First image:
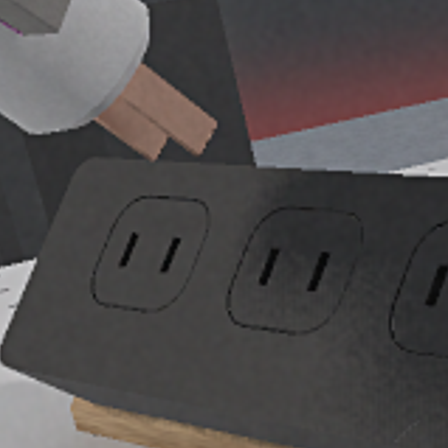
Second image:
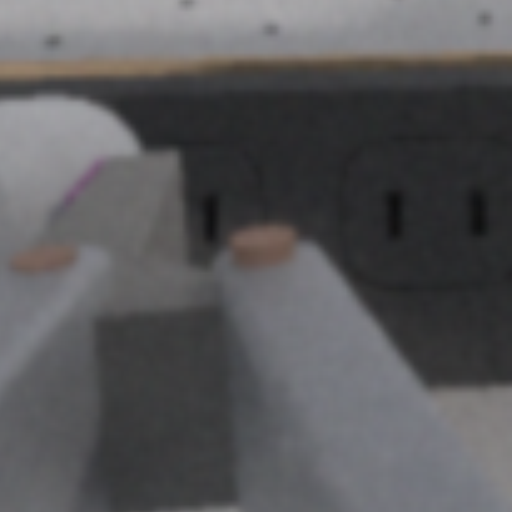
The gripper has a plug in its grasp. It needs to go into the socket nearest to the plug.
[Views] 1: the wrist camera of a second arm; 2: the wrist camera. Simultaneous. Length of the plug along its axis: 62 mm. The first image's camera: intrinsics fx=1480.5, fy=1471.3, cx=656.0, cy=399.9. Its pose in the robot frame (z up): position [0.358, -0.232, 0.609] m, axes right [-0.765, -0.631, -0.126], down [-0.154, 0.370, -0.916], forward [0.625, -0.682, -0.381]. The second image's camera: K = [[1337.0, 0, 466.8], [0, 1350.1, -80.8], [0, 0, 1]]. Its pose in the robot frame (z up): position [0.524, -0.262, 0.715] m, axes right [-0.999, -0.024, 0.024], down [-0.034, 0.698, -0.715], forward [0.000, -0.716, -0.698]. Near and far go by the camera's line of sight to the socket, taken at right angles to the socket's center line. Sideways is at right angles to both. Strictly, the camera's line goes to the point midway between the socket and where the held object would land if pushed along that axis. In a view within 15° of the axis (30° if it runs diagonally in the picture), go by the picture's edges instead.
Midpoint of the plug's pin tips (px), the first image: [184, 143]
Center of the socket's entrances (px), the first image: [293, 268]
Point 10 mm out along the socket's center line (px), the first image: [251, 244]
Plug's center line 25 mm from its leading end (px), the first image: [55, 44]
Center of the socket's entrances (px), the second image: [168, 219]
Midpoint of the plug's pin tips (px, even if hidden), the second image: [94, 189]
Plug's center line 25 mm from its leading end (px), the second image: [19, 211]
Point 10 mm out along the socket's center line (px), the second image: [156, 237]
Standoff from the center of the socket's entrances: 25.4 mm
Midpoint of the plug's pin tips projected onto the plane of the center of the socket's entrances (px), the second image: [132, 151]
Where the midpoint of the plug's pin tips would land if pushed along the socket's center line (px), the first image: [295, 212]
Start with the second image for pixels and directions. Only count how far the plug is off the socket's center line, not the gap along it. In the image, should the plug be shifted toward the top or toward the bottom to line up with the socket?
Toward the bottom
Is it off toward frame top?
Yes
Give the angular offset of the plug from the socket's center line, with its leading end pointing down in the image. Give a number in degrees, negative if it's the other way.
7
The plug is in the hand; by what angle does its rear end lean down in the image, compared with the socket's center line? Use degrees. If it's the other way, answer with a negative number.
-7
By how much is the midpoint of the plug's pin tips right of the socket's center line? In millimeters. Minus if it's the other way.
-5.2
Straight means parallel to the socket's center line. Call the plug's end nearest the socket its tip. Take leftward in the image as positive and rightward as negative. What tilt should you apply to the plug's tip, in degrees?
6°
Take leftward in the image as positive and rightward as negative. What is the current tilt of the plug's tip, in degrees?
-6°
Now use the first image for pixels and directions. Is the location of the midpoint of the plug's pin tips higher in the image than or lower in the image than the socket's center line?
Higher
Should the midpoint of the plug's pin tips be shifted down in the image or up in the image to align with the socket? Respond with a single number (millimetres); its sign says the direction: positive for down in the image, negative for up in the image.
8.4
